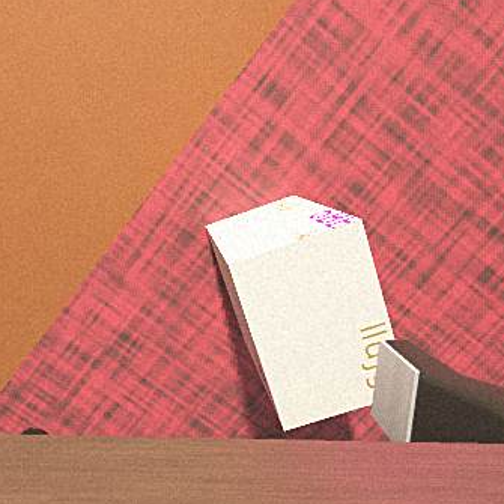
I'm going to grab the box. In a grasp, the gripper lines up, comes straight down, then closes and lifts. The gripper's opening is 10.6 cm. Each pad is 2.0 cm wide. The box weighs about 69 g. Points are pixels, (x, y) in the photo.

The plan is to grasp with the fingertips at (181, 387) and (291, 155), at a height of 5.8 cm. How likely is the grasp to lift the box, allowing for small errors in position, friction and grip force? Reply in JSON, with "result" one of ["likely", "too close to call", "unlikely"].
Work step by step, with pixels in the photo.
Way in: clear.
The fingers overlap it by 2.6 cm from their tips.
They meet a corner or a slope.
That's too steep for friction to hold.
Answer: {"result": "unlikely"}
